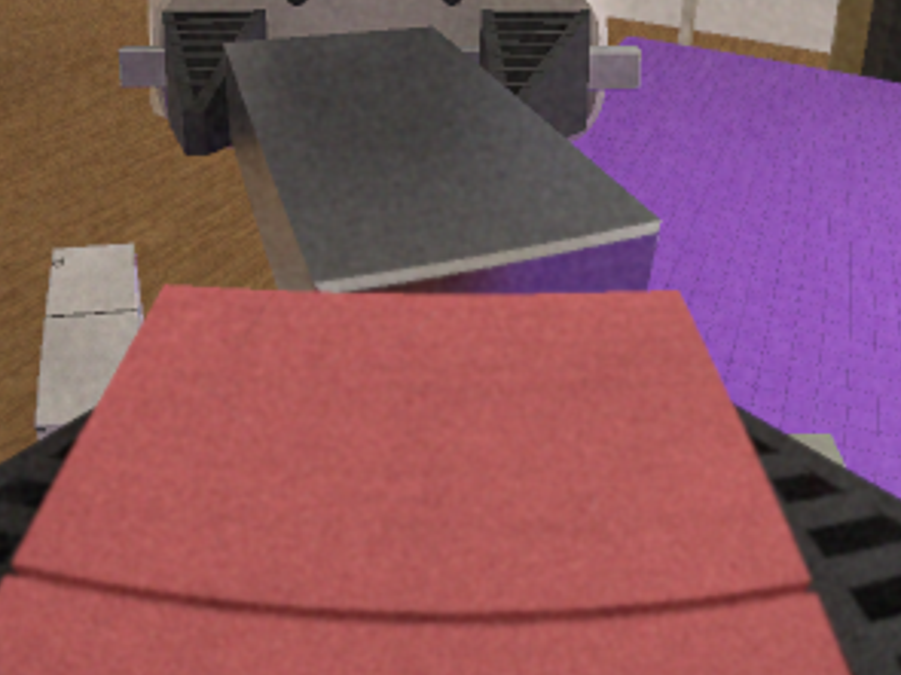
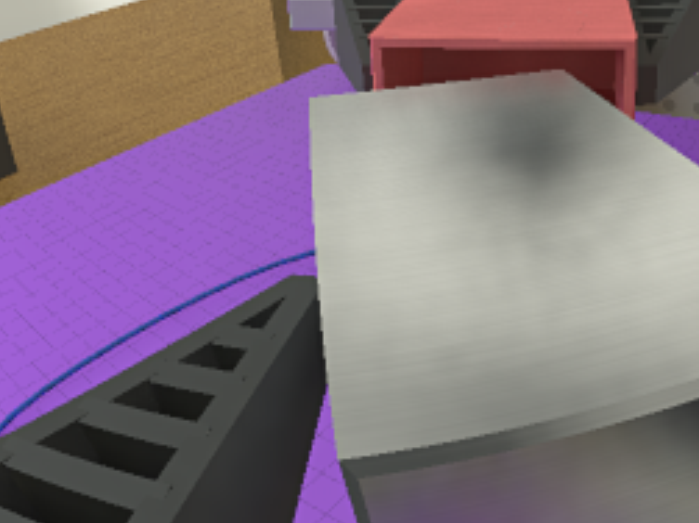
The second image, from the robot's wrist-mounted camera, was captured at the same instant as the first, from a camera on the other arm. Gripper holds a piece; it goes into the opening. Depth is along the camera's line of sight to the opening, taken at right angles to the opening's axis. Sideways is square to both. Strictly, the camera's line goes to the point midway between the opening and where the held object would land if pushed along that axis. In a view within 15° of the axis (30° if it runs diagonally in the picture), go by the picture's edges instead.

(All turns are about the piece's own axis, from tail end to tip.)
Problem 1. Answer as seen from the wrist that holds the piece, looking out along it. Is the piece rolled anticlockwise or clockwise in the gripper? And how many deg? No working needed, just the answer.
Anticlockwise, 2.1 deg

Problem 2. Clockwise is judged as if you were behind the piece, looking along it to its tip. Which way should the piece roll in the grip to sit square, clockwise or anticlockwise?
Clockwise

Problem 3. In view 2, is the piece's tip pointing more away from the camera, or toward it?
Away

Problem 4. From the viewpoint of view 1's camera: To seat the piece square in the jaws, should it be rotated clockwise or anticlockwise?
Anticlockwise

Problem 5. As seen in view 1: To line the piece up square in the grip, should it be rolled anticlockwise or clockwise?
Anticlockwise
